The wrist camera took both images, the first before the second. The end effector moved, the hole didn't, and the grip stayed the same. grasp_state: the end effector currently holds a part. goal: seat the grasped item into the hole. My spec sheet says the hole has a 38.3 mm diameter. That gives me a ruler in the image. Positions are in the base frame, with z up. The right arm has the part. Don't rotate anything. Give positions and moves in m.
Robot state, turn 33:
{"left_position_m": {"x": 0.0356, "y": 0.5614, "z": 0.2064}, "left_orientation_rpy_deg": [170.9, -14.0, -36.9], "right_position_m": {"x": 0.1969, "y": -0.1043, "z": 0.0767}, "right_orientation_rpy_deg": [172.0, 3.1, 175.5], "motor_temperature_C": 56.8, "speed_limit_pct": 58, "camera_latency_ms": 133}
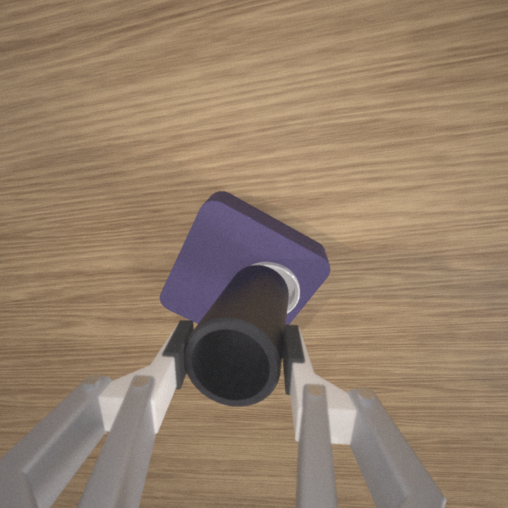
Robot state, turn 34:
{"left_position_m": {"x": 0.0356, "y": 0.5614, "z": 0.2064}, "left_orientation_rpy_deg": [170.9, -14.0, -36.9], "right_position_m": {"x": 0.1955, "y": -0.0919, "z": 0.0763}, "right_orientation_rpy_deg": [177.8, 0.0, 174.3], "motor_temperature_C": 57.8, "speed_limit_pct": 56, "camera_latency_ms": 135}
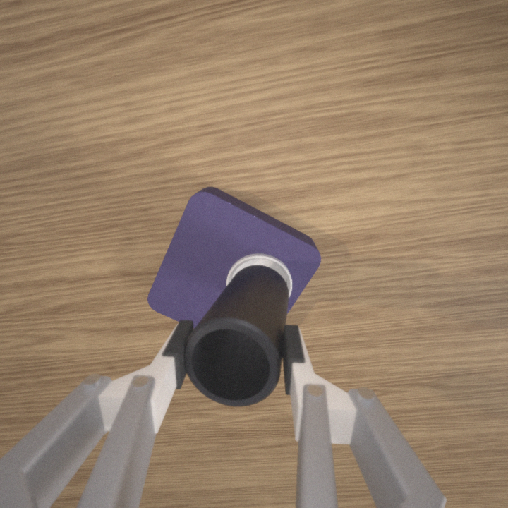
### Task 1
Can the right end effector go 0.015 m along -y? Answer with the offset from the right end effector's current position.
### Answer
{"x": 0.0000, "y": -0.0150, "z": 0.0000}

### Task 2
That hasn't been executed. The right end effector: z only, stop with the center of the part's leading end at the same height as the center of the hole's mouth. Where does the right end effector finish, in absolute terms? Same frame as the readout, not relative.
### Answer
{"x": 0.1955, "y": -0.0919, "z": 0.0634}
